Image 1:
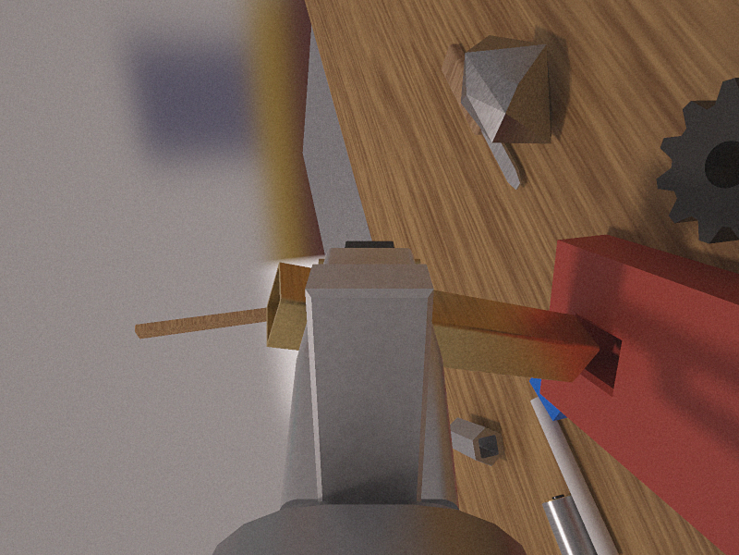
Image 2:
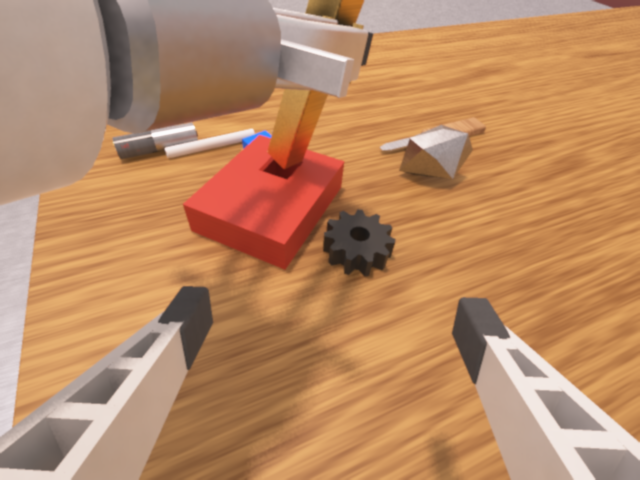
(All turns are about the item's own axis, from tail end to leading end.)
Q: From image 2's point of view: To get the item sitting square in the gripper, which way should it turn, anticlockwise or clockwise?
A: anticlockwise
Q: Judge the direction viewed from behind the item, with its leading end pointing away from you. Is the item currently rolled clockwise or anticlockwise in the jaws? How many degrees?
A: 14° clockwise
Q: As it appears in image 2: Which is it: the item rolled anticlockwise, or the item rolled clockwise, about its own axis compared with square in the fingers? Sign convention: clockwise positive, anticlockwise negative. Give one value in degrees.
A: 14
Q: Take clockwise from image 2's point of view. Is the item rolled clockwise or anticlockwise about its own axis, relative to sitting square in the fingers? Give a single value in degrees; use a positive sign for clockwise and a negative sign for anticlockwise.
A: 14
